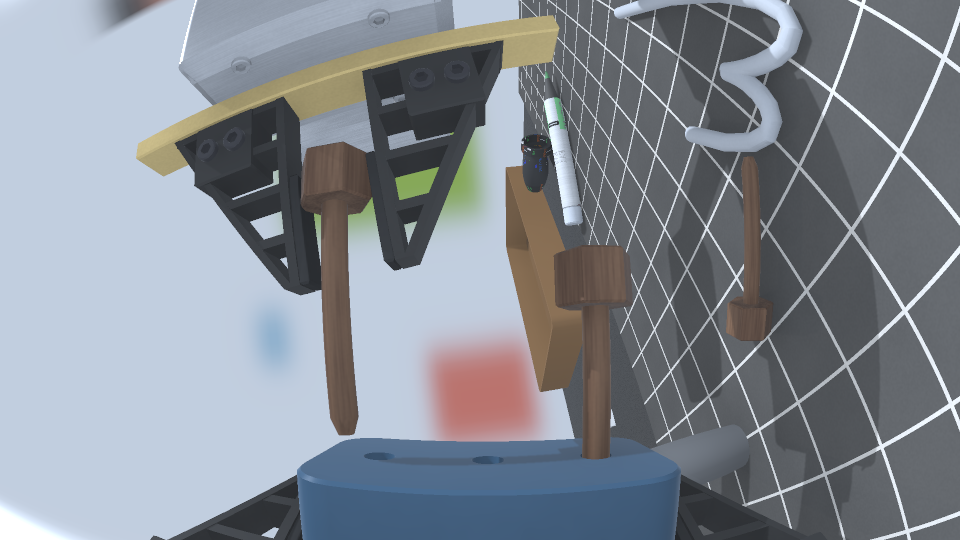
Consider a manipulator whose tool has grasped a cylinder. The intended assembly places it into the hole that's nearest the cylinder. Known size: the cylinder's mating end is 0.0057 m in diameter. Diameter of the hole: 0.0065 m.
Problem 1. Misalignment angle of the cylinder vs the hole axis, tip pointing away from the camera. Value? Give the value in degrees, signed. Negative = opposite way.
-2
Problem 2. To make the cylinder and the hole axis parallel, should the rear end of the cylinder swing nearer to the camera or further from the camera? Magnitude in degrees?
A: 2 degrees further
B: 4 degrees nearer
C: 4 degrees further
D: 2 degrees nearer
D
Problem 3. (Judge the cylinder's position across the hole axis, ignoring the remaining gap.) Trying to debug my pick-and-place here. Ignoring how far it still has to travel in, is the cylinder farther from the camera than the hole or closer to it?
Closer
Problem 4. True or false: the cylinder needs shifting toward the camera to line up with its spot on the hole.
False
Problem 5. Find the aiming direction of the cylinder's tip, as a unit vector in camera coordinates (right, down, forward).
[0.10, 0.98, -0.20]
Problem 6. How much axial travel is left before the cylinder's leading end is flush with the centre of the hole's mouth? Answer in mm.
4.8 mm
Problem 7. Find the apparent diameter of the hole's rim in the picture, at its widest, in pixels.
32
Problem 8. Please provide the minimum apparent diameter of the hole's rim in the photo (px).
8
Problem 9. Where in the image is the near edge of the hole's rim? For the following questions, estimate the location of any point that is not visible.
[380, 460]
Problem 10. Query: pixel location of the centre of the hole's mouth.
[379, 456]
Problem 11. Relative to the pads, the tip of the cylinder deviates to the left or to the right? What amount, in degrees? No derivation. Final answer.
8 degrees left
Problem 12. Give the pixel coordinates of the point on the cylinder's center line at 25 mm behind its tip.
[336, 308]
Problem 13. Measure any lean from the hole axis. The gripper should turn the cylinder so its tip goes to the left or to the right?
So the tip goes to the left.
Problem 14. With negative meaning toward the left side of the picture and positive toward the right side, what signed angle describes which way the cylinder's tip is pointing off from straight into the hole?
+5°
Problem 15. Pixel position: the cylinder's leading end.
[346, 434]
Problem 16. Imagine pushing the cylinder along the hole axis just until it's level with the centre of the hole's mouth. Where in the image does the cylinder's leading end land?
[347, 457]
